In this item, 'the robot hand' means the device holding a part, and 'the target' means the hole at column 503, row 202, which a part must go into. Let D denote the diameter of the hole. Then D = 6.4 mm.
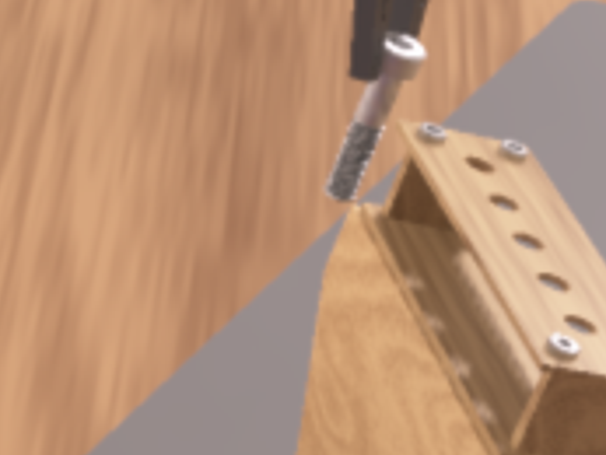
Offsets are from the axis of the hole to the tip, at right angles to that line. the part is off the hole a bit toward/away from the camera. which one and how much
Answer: toward, 27.8 mm
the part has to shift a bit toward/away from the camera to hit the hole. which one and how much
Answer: away, 27.8 mm
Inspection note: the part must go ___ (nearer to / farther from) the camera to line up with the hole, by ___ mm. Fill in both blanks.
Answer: Farther from, 27.8 mm
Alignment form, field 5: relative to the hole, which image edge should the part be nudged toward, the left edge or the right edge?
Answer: Right edge
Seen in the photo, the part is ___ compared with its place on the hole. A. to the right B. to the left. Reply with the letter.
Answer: B
